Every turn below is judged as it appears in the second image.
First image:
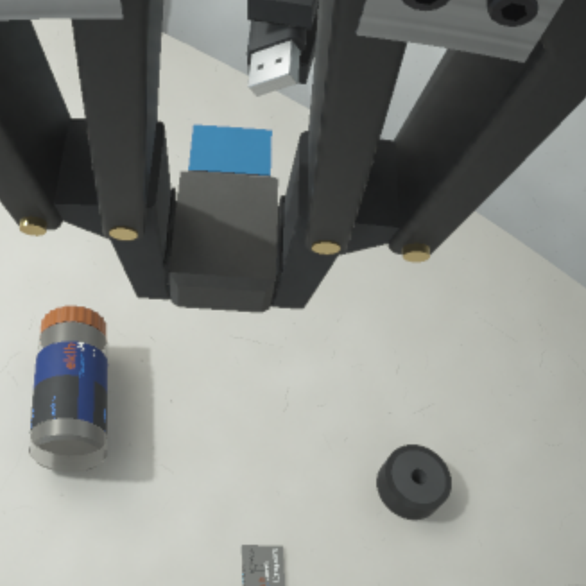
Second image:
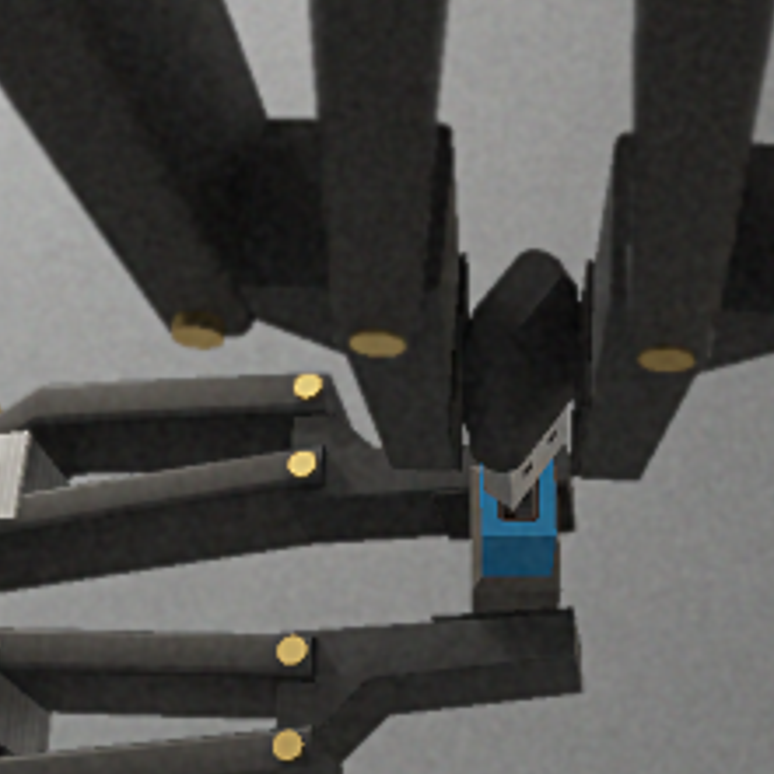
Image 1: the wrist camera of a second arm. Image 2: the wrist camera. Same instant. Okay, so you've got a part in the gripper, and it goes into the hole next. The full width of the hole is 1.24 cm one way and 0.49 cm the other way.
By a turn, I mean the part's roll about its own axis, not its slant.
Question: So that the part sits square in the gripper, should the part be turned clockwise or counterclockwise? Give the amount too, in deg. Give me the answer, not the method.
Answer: 32° counterclockwise
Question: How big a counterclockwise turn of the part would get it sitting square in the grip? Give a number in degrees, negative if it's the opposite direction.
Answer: 32
